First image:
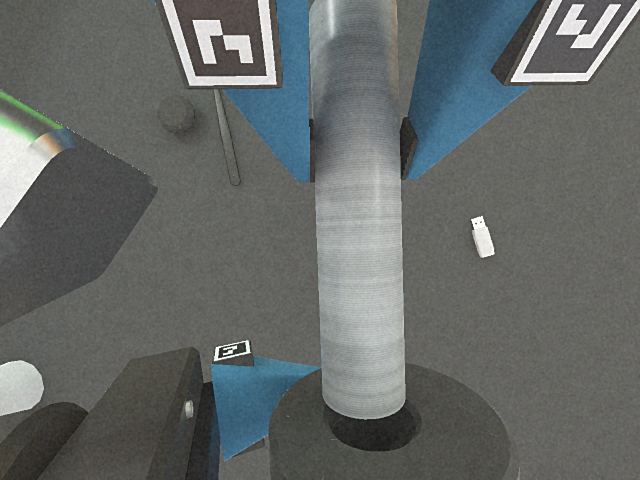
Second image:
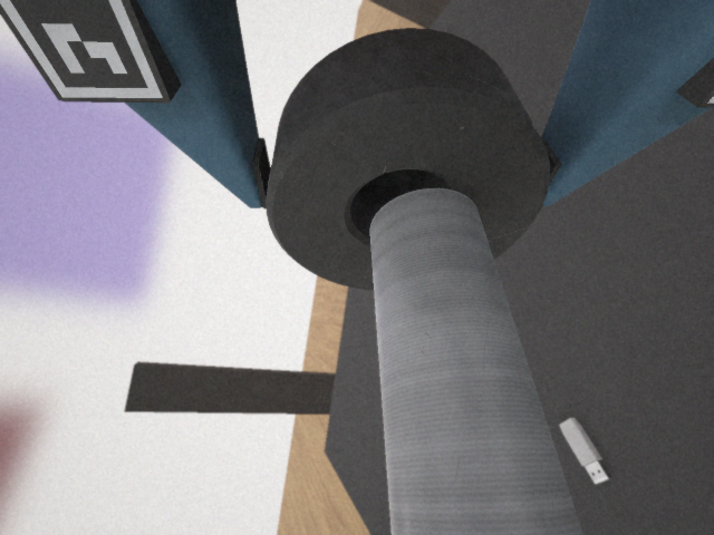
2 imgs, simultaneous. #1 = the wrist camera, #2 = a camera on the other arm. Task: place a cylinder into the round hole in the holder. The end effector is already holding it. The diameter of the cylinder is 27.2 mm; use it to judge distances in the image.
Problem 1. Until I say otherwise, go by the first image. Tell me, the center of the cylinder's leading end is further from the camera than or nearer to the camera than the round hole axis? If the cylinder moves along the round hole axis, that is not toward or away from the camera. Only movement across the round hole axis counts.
further
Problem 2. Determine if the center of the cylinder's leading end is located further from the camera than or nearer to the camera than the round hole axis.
further
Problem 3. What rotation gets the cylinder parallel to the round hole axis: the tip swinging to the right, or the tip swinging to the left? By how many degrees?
0°
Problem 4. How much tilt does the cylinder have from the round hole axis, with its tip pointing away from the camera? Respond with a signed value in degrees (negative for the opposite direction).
0
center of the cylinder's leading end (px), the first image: (363, 392)
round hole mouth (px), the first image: (370, 414)
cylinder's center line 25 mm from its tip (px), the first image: (361, 318)
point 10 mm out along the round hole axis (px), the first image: (370, 383)
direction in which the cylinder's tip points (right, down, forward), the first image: [0.04, 1.00, 0.05]
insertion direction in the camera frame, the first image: [0.04, 1.00, 0.05]
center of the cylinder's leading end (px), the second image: (423, 228)
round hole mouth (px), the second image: (402, 215)
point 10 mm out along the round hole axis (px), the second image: (407, 245)
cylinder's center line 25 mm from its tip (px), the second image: (440, 318)
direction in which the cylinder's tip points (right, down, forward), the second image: [-0.03, -0.83, 0.55]
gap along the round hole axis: 5 mm
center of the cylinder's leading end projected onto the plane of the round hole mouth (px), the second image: (420, 214)
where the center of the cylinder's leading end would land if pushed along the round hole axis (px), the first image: (363, 406)
